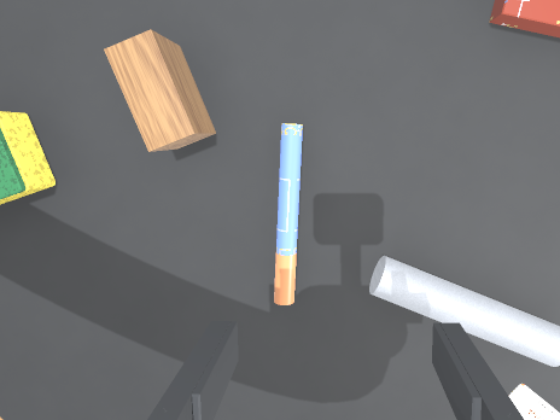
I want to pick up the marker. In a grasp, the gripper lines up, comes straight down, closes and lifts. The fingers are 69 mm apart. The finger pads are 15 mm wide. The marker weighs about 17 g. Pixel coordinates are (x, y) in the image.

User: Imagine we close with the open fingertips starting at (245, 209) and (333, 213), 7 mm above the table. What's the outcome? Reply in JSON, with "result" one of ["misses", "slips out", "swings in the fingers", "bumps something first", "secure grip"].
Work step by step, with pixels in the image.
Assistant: Way in: clear.
The fingers overlap it by 9 mm from their tips.
Width at the pads: 15 mm
Once gripped, the pads press on it head-on.
Weight: about 17 g
Center of mass: (288, 215), 3 mm horizontally from the middle of where it's gripped
The pads can hold that.
Answer: {"result": "secure grip"}
